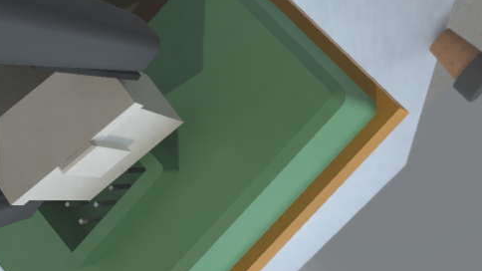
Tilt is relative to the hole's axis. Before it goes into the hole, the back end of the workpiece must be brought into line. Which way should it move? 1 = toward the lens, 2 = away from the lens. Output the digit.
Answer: 2
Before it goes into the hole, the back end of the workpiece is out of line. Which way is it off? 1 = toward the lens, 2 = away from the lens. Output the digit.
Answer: 1
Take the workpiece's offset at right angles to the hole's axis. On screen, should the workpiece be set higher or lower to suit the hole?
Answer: lower
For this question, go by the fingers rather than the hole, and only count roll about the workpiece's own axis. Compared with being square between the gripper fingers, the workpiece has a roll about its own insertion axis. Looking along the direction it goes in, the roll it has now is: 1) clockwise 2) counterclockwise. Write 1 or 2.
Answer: 1
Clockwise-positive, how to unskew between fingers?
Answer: -5°
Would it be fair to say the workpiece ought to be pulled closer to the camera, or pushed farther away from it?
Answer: pushed
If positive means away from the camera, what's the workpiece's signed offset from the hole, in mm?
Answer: -8.3 mm
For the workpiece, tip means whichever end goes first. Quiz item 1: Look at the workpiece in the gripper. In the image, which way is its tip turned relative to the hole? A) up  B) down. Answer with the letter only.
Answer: B
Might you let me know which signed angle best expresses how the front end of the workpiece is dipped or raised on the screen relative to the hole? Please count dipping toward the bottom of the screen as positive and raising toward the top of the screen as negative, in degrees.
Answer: +6°
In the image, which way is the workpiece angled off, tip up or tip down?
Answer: Tip down
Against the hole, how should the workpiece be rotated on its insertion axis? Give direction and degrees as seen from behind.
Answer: Anticlockwise 5°
